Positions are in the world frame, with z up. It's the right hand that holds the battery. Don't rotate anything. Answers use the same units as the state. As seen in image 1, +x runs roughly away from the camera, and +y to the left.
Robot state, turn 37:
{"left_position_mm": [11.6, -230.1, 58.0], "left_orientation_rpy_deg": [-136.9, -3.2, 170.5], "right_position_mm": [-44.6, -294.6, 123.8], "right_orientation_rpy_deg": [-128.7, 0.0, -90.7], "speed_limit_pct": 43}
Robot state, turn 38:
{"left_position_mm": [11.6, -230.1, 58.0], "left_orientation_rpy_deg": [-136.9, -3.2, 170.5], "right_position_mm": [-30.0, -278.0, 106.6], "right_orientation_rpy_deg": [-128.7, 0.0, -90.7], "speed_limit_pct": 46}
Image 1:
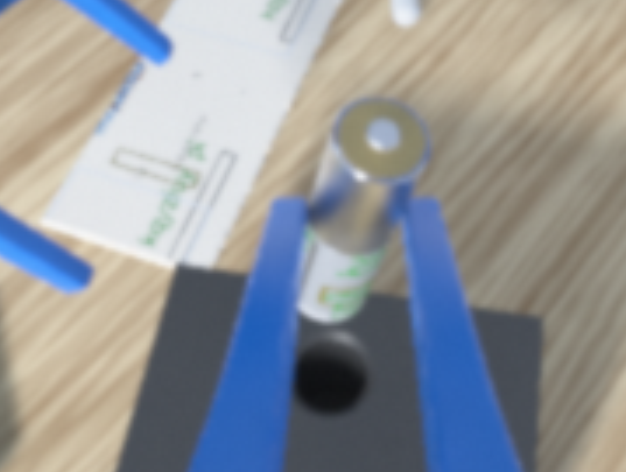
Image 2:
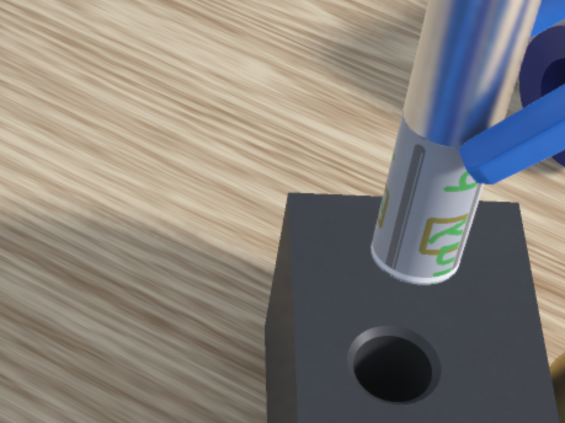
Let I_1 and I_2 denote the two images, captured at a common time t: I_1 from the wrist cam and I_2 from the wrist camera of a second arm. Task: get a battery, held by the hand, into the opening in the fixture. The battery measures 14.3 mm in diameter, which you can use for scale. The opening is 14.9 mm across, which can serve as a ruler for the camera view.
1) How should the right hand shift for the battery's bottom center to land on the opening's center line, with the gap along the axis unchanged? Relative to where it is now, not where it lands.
[-3.2, 0.1, 0.0]
